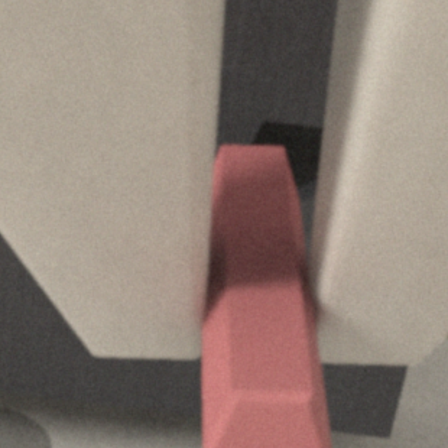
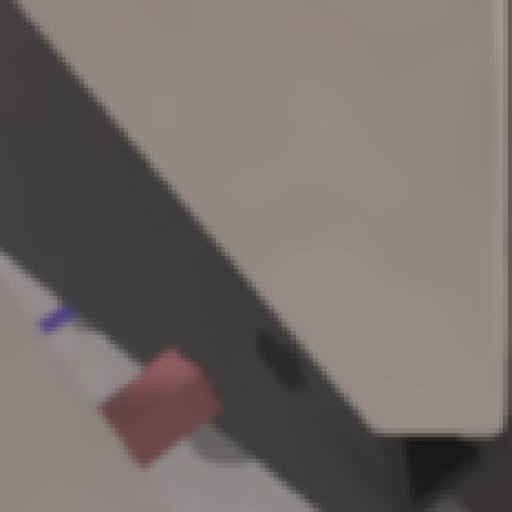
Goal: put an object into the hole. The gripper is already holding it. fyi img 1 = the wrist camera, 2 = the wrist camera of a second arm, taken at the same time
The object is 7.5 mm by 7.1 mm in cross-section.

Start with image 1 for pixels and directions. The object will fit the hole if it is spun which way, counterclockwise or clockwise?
clockwise

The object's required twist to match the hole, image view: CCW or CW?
CW

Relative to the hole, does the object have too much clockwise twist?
No.

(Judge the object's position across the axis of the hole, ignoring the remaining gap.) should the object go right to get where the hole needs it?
yes

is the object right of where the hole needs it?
no

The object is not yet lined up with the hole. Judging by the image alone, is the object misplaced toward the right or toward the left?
Toward the left

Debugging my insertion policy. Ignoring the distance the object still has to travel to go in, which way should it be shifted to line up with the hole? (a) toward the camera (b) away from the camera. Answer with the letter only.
b

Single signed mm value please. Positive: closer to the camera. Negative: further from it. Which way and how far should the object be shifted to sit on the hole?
-2.6

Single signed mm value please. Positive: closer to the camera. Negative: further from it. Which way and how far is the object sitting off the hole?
2.6
